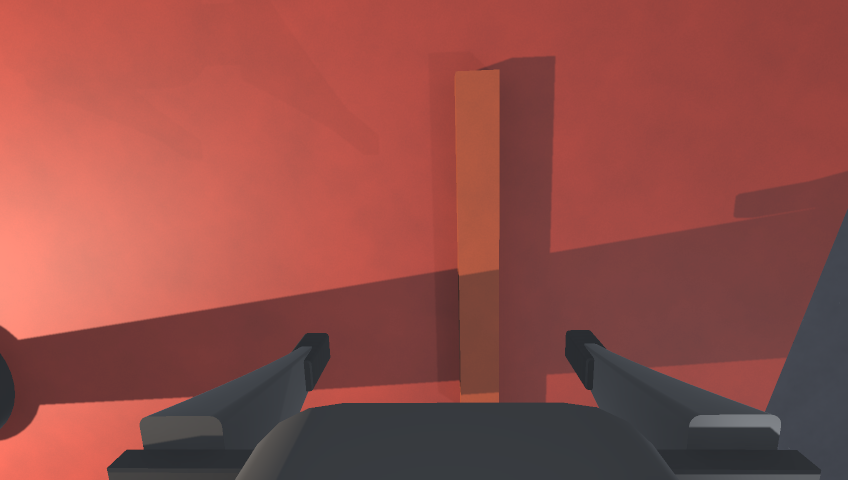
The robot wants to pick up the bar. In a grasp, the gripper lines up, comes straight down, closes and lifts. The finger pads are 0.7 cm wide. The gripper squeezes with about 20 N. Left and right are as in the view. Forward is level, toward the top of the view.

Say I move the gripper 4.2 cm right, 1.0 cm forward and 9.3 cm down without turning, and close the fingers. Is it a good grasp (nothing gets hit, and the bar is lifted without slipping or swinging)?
Yes
